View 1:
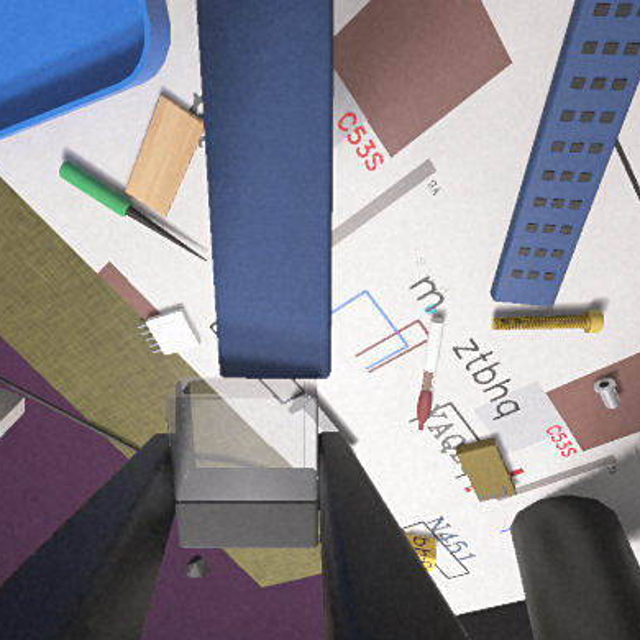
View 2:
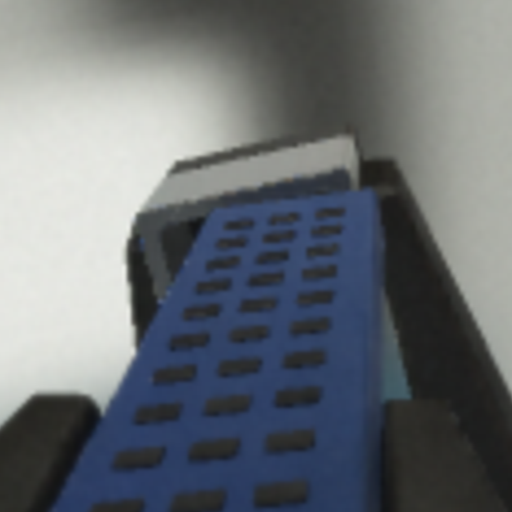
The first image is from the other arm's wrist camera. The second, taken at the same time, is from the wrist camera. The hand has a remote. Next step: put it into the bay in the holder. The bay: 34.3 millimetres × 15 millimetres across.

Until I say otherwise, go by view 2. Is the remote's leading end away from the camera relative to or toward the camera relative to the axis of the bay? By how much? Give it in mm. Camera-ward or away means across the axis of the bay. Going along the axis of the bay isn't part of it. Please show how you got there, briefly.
View 2: tip at [296, 229], bay at [253, 245]
View 1: tip at [276, 374], bay at [244, 385]
Let g be the gap along the axis, d the offset away from view 2's camera, and s the offset to the right in view 2
s ≈ 6.9 mm
In view 2 it looks -5.5 mm out along the axis: 0.28 g + 0.96 d - 0.05 s = -5.5
In view 1 it looks 2.9 mm out along the axis: 0.96 g - 0.22 d - 0.17 s = 2.9
Solving: g = 2.8 mm, d = -6.2 mm
Final answer: 6.2 mm toward
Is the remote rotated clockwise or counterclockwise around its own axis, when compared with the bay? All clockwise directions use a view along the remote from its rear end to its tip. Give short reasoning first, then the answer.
Across its tip, its midline runs from [218, 239] to [375, 219]
Matched to the bay, that would run from [220, 246] to [374, 212]
So it's rolled about 5° clockwise
Final answer: Clockwise
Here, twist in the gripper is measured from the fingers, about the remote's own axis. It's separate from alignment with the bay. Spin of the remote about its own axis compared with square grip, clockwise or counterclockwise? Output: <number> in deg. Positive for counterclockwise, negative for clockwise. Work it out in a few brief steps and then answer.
Across its tip, its midline runs from [218, 239] to [375, 219]
Square in the fingers, that would run from [217, 228] to [376, 230]
So it's rolled about 8° counterclockwise
Final answer: +8
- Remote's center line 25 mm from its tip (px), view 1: [274, 286]
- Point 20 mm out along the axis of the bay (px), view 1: [241, 316]
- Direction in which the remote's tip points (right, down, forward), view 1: [0.02, 0.95, 0.30]
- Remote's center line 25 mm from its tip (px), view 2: [286, 267]
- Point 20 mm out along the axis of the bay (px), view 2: [242, 275]
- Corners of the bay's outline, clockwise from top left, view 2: [155, 227], [332, 188], [350, 263], [176, 300]
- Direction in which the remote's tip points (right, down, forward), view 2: [0.05, -0.31, 0.95]
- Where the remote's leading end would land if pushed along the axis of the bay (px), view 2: [297, 225]
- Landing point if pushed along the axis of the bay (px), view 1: [276, 383]
